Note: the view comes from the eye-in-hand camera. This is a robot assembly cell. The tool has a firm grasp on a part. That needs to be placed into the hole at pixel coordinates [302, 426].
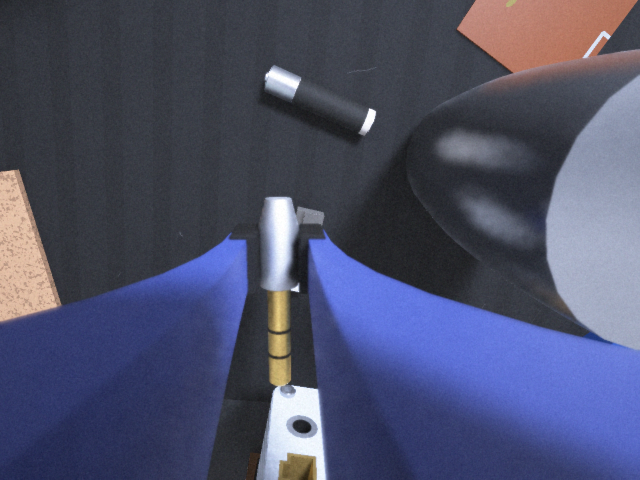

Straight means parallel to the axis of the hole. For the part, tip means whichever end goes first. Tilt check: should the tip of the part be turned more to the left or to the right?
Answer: left
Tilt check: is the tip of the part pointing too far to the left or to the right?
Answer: right
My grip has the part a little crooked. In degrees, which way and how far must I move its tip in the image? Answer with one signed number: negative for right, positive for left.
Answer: 11°
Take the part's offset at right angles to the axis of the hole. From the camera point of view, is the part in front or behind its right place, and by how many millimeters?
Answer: In front, 14 mm
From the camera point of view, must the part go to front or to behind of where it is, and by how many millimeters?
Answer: To behind, 14 mm
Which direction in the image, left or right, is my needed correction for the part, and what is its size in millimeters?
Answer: Right, 10 mm
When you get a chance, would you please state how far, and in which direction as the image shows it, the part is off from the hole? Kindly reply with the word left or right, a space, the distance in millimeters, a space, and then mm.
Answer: left 10 mm
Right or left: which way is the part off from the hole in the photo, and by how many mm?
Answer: Left, 10 mm
